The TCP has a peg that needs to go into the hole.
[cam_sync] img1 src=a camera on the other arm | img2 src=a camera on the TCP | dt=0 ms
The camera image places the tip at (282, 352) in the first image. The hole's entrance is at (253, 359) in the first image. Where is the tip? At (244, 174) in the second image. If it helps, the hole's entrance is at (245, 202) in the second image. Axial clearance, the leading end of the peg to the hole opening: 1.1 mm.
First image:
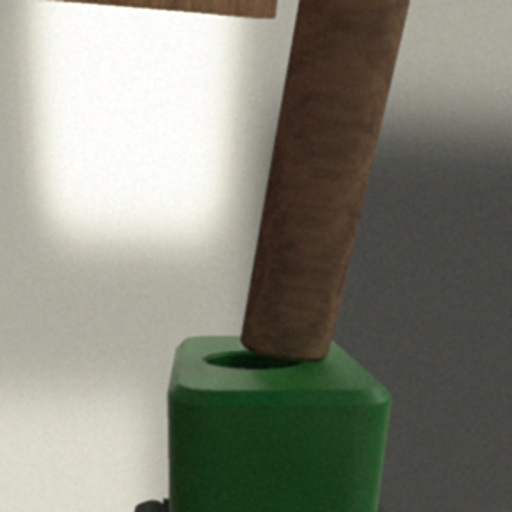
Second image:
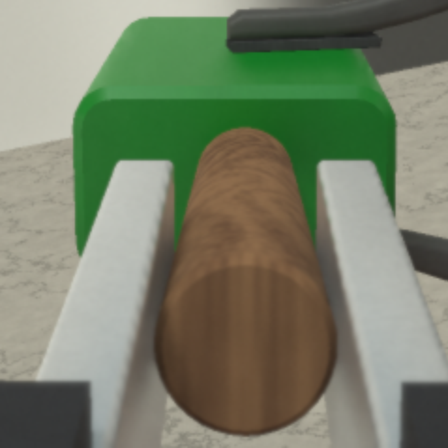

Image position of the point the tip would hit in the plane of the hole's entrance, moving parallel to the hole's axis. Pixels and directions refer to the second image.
(244, 172)
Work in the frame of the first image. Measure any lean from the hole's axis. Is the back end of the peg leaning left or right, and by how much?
Right, 8°
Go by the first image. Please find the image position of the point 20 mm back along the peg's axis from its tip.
(309, 218)
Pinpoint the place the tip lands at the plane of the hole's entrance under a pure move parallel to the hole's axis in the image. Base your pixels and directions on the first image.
(282, 359)
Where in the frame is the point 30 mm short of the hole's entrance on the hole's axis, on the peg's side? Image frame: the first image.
(261, 149)
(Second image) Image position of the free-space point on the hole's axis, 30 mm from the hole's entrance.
(245, 283)
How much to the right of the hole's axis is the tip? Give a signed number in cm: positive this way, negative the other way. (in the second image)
-0.01
